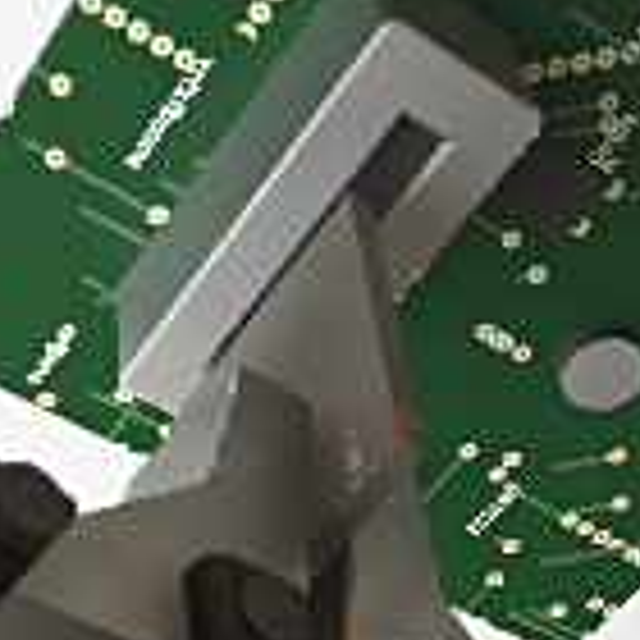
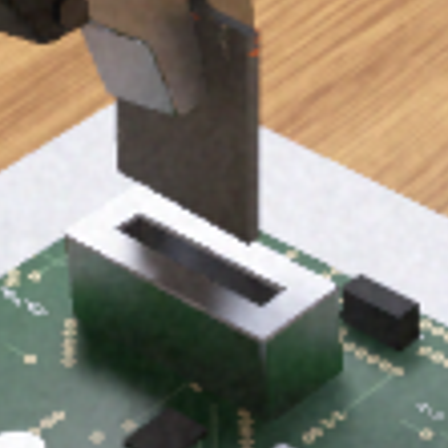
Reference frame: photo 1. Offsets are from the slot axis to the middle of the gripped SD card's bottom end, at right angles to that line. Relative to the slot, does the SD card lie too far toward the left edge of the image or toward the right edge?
It lies too far toward the left edge.

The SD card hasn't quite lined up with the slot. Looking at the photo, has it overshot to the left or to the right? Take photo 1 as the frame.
It has overshot to the left.

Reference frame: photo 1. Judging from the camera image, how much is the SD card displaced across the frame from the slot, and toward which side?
5.1 mm toward the left

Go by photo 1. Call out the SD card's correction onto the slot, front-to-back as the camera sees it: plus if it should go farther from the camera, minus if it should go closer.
-1.3 mm

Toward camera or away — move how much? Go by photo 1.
1.3 mm toward the camera.

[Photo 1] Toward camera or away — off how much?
1.3 mm away from the camera.

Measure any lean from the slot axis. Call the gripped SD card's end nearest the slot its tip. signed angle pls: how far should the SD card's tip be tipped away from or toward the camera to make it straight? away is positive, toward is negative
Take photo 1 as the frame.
-4°

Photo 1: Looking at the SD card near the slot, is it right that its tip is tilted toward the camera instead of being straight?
No
